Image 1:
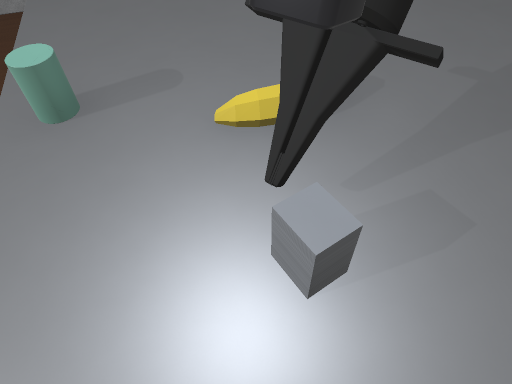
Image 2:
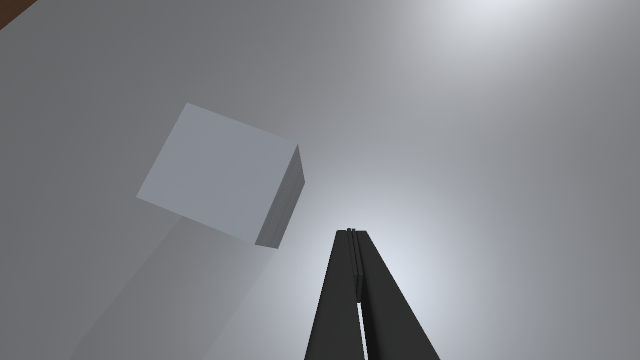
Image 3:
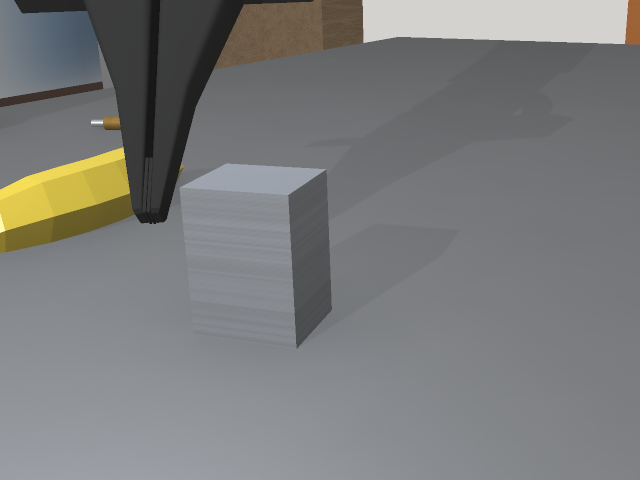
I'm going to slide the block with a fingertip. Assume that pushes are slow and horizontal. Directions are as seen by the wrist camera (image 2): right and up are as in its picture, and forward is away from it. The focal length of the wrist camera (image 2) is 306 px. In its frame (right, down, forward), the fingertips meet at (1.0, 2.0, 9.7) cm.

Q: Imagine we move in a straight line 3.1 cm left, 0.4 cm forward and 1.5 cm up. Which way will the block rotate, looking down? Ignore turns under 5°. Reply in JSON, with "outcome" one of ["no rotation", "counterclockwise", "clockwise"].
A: {"outcome": "no rotation"}

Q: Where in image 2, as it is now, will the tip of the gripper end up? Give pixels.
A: (254, 193)

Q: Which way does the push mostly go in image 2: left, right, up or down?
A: left

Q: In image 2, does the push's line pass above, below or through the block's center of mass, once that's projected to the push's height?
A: Through it

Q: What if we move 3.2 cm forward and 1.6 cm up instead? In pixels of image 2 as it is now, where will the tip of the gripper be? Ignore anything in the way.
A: (342, 187)
